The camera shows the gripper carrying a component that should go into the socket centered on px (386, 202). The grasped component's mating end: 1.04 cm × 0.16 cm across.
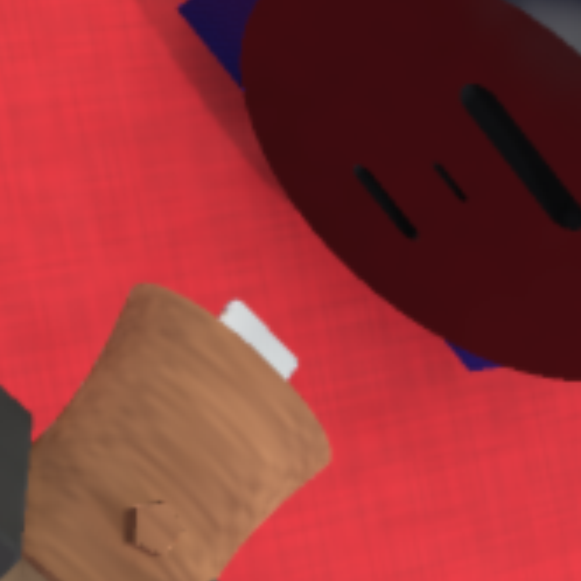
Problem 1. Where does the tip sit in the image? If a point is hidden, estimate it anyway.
(265, 331)

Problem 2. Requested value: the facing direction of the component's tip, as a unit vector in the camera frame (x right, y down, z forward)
[0.60, -0.72, 0.35]

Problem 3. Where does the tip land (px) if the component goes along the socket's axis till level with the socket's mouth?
(432, 154)

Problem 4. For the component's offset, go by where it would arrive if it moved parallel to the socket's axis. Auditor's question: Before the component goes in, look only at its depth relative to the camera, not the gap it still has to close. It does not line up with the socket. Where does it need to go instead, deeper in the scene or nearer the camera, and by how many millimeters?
Deeper in the scene, 14 mm

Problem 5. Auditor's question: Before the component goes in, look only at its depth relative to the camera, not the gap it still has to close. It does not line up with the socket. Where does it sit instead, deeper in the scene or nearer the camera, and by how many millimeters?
Nearer the camera, 14 mm

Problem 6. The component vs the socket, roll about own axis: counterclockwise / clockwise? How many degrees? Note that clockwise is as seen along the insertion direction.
Counterclockwise, 1°

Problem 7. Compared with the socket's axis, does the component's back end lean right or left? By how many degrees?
Right, 5°

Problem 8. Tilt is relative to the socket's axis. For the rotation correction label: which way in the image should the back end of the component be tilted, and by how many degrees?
Left, 5°

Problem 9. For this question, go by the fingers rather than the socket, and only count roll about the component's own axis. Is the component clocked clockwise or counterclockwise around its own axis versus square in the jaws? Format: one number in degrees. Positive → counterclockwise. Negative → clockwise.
+1

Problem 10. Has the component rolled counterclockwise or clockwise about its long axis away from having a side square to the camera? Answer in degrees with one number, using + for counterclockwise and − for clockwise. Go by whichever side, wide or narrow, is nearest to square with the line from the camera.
-18

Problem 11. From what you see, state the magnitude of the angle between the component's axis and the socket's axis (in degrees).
5°
